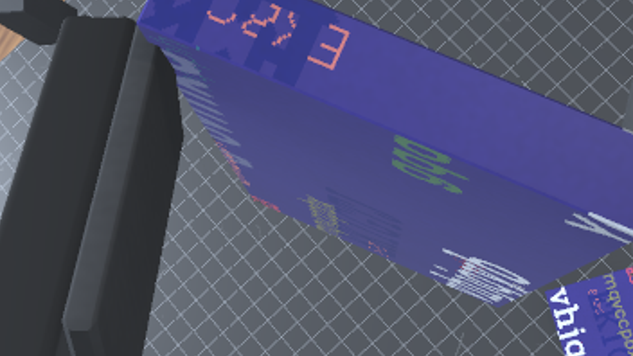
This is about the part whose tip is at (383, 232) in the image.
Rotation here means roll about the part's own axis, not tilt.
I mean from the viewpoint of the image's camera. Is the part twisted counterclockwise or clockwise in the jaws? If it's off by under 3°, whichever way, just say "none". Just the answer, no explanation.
Clockwise
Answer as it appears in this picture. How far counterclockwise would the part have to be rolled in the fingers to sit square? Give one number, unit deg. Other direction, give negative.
21.5
